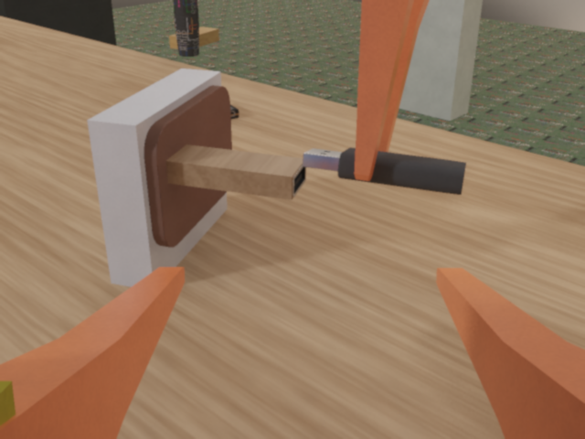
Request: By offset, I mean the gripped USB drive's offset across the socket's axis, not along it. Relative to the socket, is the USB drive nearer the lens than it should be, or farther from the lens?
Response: Farther
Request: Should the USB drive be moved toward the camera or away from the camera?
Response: toward the camera
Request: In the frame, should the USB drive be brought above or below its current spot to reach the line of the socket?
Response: Below
